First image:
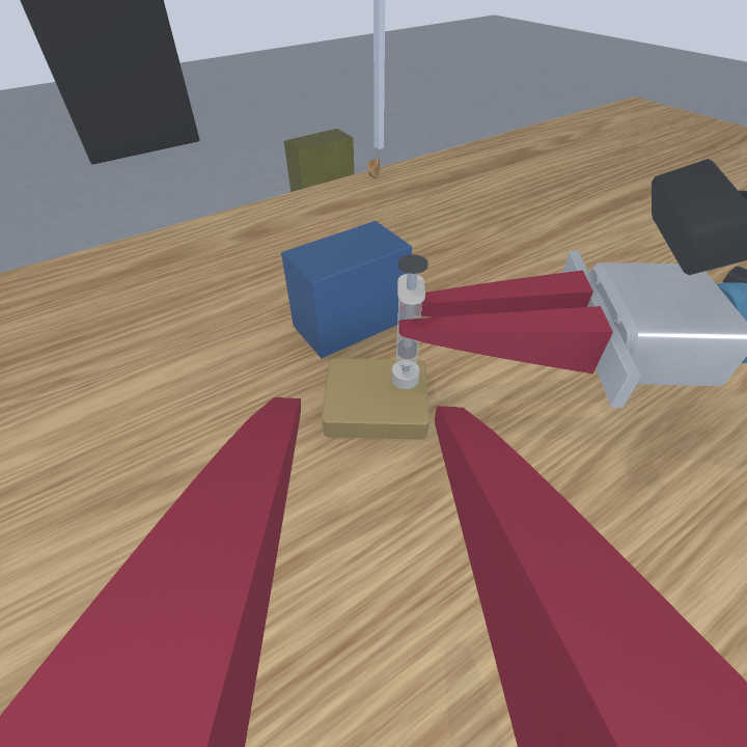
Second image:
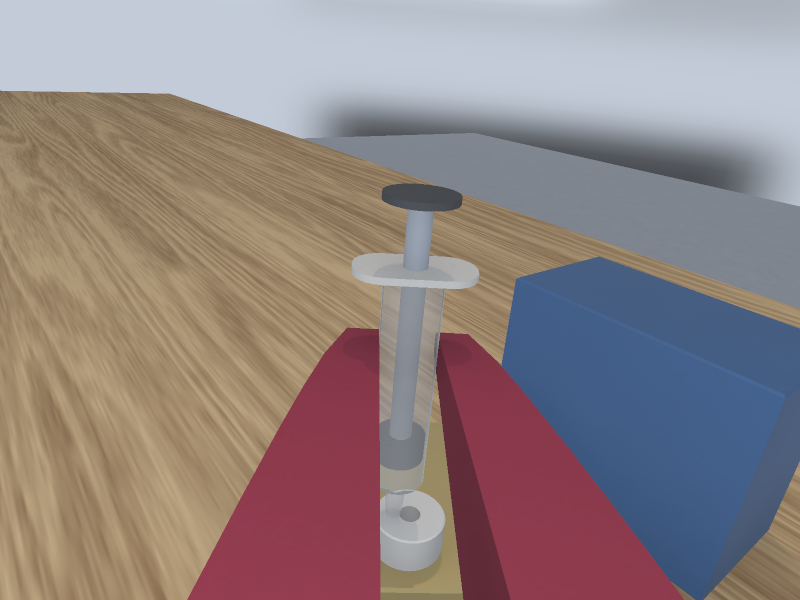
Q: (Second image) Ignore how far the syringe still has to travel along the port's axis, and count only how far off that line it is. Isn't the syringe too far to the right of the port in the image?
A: No

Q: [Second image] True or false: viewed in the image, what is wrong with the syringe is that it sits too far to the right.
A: False
